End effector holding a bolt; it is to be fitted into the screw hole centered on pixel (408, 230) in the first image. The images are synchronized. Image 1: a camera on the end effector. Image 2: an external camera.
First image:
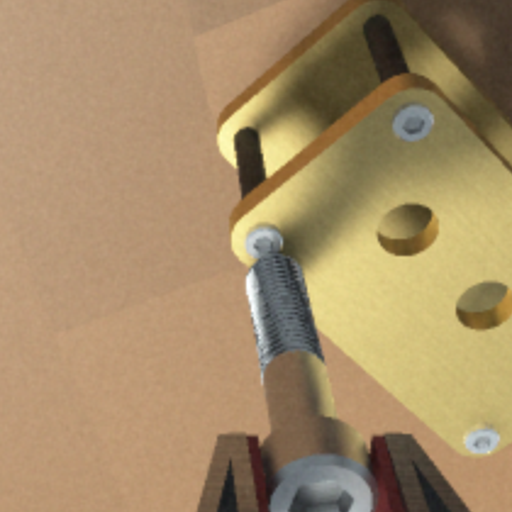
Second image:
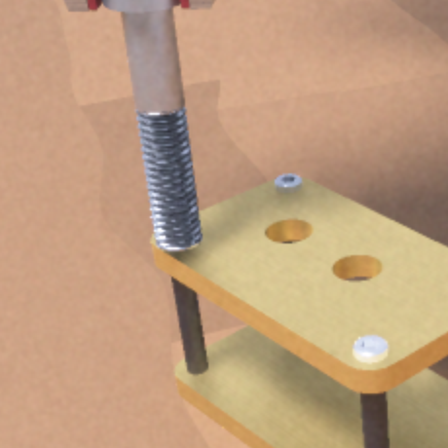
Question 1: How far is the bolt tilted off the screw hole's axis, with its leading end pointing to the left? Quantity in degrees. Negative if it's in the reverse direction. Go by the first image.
1.3
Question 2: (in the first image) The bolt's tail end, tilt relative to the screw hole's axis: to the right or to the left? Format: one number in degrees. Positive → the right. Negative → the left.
1.3
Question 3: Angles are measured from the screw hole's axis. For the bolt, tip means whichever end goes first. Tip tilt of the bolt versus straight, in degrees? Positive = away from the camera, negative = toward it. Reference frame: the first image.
+3.6°
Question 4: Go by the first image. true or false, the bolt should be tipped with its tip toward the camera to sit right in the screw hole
true
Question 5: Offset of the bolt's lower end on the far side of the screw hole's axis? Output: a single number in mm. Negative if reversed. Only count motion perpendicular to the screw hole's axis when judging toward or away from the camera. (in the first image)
1.1
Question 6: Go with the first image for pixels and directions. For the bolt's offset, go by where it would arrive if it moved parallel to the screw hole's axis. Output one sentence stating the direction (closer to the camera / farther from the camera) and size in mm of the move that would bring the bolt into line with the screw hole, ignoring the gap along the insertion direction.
Move it 1.1 mm closer to the camera.
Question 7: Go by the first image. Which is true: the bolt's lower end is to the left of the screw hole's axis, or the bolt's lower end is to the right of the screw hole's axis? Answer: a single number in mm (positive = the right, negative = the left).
-23.3
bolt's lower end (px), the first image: (274, 278)
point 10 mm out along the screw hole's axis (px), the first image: (418, 263)
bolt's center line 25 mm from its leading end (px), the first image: (291, 360)
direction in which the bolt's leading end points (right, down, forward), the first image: [0.00, -0.56, 0.83]
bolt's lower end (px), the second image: (179, 241)
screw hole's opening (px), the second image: (289, 231)
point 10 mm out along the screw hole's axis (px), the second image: (284, 189)
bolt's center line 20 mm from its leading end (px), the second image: (166, 152)
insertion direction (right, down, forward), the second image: [0.02, 0.82, 0.57]
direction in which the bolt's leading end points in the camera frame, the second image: [0.02, 0.86, 0.51]
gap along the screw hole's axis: 2.4 mm
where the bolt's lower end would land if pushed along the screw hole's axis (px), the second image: (180, 251)
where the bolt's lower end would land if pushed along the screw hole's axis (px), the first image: (273, 270)
